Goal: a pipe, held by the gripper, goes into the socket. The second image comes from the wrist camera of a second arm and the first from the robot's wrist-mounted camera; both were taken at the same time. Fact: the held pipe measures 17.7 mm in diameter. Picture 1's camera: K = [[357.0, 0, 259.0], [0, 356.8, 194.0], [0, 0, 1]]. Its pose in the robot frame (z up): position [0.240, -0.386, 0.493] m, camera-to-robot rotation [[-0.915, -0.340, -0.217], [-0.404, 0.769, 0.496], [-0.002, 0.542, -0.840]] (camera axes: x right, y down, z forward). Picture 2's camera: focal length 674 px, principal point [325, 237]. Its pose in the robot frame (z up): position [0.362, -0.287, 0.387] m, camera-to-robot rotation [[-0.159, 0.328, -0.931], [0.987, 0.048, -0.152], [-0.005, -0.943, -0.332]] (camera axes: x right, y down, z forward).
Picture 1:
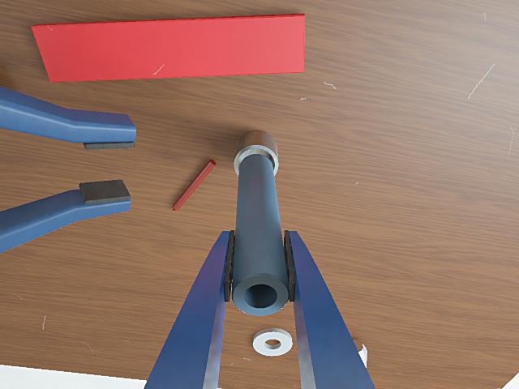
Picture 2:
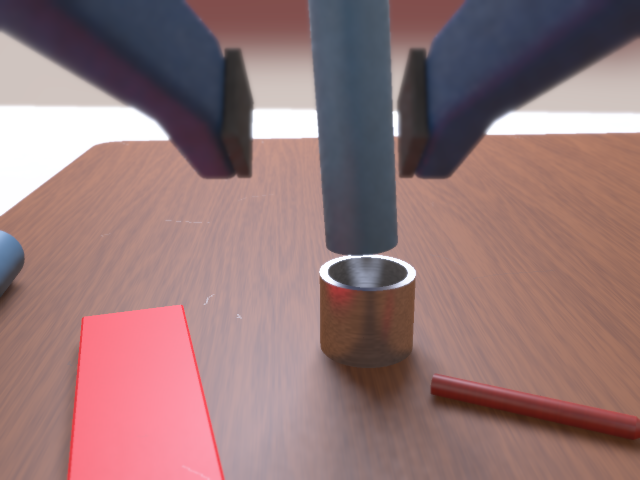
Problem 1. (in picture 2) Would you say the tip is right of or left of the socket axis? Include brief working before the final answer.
Tip at [361, 243], socket at [367, 271]
Gap along the axis ≈ 7.7 mm
Pushed straight in, it lands at [361, 272]
Its miss has a component of 6.1 px left
Scale that way ≈ 4.0 px/mm
Offset = 6.1 / 4.0 = 1.5 mm
=> left
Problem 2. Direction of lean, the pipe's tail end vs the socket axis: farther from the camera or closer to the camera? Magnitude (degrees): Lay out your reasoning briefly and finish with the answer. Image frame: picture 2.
If it were straight, the pipe would be seen about 70° from end-on
It's seen about 71° from end-on
Its tail end leans 71 - 70 = 1° farther from the camera, so its tip points closer to the camera
=> 1° farther
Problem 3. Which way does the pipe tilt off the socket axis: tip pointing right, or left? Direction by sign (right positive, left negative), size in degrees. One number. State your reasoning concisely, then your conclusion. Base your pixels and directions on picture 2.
Tip at [361, 243]
50 mm back along its center line: [350, 31]
If it were straight, that would be at [364, 31]
The difference has a component of 14.6 px left
At about 4.5 px/mm, that's 14.6 / 4.5 = 3.2 mm
Its tail end leans asin(3.2 / 50) = 4° that way, so its tip points right
=> 4
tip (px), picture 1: [256, 169]
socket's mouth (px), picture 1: [256, 165]
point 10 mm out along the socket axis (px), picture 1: [256, 174]
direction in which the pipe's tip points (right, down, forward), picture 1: [-0.02, -0.49, 0.87]
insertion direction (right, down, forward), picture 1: [0.00, -0.54, 0.84]
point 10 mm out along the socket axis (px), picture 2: [368, 233]
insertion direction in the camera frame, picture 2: [0.00, 0.94, 0.33]
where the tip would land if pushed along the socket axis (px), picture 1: [256, 162]
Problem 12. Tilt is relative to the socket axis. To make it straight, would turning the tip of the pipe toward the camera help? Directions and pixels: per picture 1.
Yes
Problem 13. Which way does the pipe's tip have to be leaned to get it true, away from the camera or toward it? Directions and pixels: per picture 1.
Toward
